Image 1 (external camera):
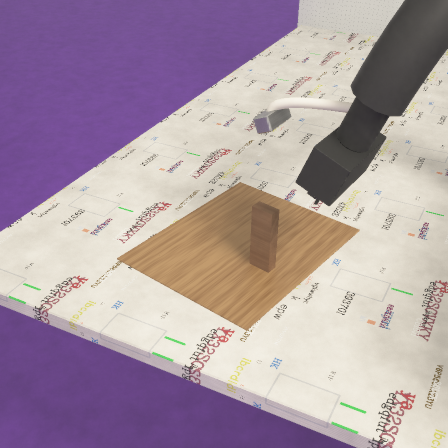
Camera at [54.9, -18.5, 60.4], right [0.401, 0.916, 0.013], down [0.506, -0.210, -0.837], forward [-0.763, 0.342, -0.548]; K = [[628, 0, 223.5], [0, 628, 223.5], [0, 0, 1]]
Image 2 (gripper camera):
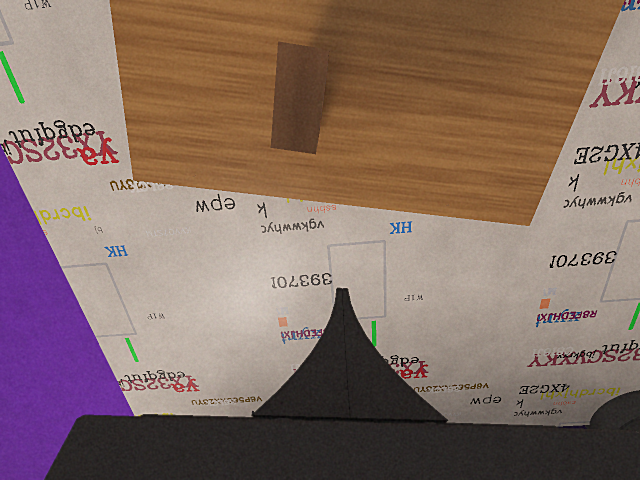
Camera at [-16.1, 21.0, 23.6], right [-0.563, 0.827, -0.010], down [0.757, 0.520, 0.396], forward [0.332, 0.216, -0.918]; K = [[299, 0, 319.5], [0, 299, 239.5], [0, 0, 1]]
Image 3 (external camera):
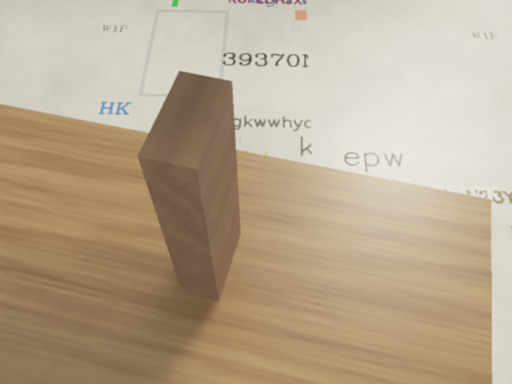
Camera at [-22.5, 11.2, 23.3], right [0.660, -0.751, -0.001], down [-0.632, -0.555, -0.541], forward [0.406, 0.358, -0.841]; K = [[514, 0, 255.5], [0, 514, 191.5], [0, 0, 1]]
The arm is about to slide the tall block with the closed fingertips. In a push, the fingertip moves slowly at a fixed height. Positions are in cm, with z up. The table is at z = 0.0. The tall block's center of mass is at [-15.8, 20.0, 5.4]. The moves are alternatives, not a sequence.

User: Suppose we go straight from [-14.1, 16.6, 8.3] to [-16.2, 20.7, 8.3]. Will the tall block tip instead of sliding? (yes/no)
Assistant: yes

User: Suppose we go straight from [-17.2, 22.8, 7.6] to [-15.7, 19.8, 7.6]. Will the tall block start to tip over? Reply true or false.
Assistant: true
